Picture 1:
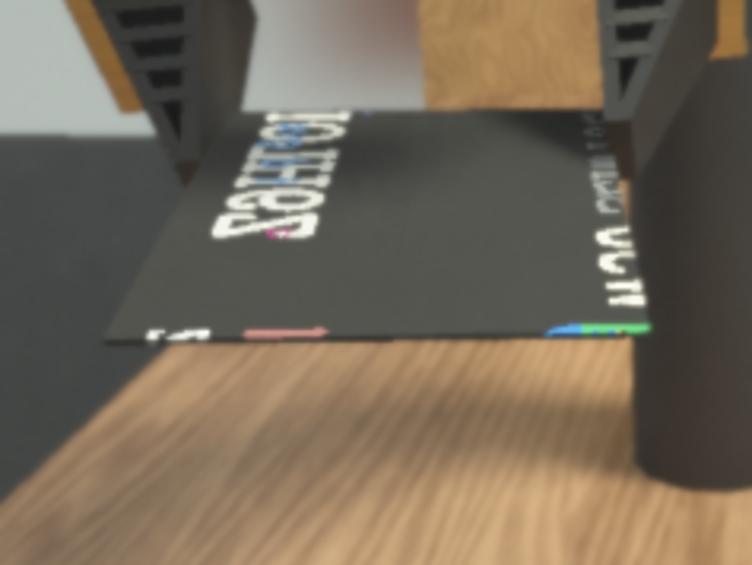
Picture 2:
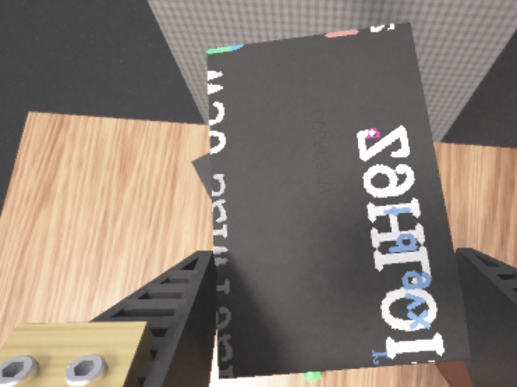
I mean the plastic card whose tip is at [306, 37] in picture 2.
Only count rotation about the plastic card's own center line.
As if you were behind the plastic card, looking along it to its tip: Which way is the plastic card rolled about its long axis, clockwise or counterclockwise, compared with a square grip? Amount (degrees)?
counterclockwise, 5.8°

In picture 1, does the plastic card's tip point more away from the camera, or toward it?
toward
